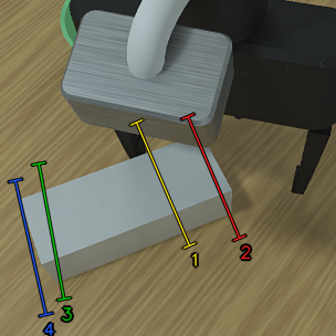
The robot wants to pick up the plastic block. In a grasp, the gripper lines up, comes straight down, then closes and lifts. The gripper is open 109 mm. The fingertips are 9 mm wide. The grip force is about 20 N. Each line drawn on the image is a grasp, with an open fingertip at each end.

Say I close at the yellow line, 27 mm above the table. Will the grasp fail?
No.
